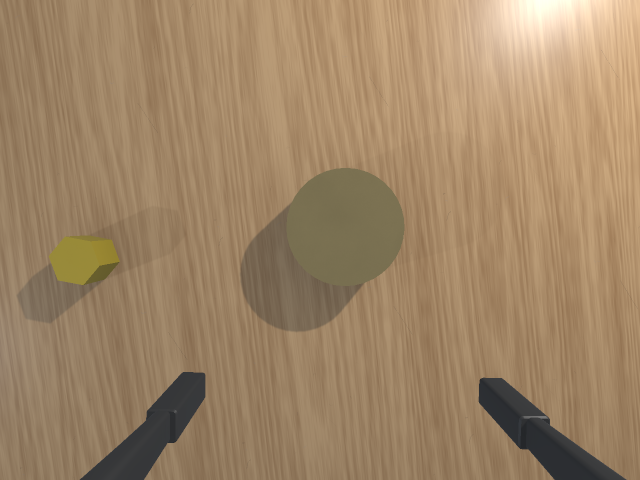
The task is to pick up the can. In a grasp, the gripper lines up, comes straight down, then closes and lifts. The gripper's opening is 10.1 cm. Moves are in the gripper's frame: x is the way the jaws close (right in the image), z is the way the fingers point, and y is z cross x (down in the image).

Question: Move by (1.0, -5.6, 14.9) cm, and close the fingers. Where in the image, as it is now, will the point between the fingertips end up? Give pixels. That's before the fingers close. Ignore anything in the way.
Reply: (345, 230)

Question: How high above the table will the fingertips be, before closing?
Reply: 2.7 cm

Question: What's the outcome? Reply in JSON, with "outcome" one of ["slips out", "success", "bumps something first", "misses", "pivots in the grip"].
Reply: {"outcome": "success"}

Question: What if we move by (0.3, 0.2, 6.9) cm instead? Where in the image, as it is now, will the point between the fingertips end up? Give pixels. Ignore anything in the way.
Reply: (341, 338)

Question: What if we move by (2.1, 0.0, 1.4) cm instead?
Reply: (391, 374)
